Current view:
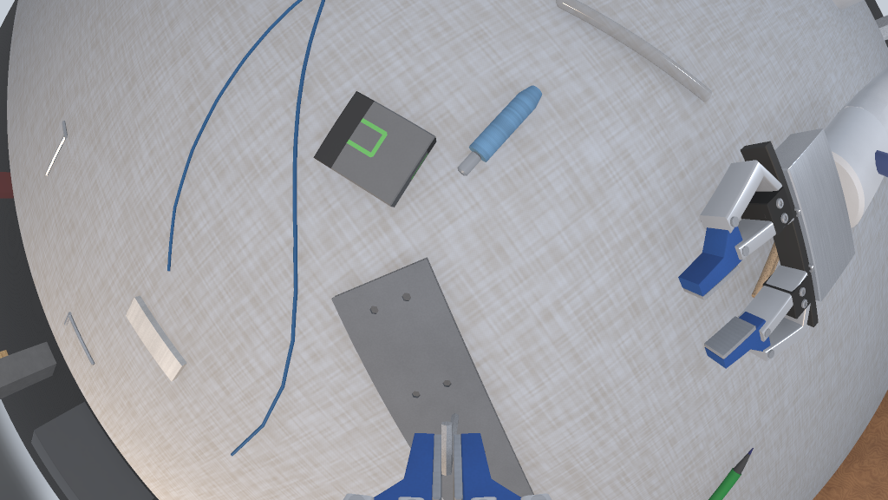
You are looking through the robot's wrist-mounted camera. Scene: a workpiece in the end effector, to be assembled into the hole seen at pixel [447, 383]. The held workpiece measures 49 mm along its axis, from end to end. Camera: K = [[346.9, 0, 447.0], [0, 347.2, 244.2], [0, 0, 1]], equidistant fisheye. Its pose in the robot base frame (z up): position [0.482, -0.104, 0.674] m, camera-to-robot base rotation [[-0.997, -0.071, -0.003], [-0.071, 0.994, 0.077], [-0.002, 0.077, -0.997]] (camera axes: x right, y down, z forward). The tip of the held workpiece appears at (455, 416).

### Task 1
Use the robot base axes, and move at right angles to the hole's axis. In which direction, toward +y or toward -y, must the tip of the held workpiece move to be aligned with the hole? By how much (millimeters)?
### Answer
10.5 mm -y
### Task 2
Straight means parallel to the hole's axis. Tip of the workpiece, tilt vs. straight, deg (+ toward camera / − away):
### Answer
-11°
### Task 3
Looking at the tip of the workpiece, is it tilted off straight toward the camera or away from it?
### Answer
Away
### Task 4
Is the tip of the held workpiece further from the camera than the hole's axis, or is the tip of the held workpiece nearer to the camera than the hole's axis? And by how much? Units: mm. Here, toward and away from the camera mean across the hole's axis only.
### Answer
10.8 mm further
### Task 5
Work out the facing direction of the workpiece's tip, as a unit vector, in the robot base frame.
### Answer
[-0.09, 0.18, -0.98]
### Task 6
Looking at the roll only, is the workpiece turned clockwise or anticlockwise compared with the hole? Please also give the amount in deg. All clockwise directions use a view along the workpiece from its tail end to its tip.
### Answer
Unclear from this view: probably between 29° clockwise and 6° anticlockwise. A closer look or another angle would help.
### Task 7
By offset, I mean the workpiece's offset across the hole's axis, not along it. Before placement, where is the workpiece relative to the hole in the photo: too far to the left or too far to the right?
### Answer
It's too far to the right.
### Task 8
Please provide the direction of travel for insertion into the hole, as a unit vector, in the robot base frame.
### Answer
[0.00, 0.00, -1.00]
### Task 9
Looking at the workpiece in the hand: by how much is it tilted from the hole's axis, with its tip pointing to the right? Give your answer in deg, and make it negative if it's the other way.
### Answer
4
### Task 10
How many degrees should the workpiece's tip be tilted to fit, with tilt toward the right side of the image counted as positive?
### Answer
-4°
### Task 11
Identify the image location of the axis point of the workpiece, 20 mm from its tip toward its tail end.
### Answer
(452, 434)
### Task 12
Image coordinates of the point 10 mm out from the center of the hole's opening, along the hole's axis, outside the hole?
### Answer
(446, 393)
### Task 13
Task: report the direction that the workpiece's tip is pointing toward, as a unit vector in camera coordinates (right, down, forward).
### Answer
[0.08, 0.11, 0.99]
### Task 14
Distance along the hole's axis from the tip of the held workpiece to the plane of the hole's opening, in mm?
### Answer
12.4 mm
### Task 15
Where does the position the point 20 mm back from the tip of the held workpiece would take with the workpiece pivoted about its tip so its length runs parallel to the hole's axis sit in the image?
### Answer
(456, 442)
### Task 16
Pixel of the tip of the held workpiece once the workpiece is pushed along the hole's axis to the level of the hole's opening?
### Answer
(454, 402)
